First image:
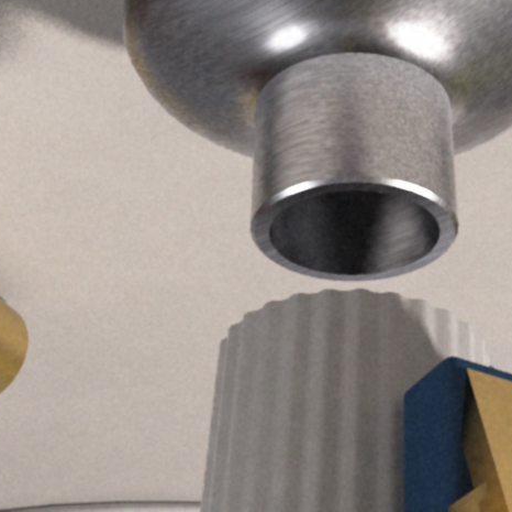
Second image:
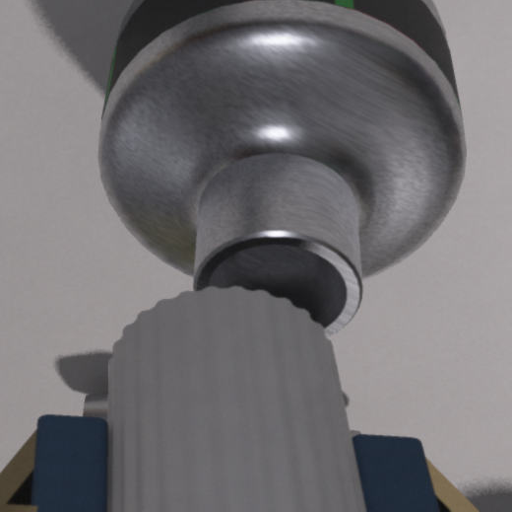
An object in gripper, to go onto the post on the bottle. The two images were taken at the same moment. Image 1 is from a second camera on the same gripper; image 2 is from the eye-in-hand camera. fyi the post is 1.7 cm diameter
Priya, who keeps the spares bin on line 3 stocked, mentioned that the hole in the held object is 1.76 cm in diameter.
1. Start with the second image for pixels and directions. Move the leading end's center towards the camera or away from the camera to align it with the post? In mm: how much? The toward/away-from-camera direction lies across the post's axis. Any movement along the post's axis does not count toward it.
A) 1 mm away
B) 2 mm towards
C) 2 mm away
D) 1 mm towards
B
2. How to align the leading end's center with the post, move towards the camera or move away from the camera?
towards
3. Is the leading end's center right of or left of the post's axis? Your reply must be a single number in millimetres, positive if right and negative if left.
-5
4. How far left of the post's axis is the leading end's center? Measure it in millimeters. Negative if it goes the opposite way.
5
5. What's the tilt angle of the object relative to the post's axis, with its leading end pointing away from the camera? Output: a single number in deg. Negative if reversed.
4
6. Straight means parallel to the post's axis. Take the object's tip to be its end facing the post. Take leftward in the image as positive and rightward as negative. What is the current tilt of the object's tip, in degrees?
6°
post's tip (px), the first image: (354, 235)
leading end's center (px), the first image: (353, 364)
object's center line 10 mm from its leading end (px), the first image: (350, 479)
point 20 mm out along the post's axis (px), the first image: (357, 477)
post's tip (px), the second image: (276, 294)
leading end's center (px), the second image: (221, 370)
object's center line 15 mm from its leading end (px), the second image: (232, 495)
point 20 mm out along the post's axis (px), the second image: (276, 458)
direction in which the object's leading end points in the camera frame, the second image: [0.05, -0.58, 0.82]
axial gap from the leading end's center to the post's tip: 9 mm
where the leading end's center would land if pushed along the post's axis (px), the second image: (224, 304)
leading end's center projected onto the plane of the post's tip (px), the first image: (352, 267)
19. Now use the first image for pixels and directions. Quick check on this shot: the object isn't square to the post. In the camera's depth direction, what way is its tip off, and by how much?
Away from the camera, 7°
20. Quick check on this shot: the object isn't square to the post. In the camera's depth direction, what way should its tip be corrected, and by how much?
Toward the camera, 7°
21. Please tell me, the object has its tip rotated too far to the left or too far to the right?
Too far to the right.
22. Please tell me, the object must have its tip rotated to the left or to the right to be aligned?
To the left.
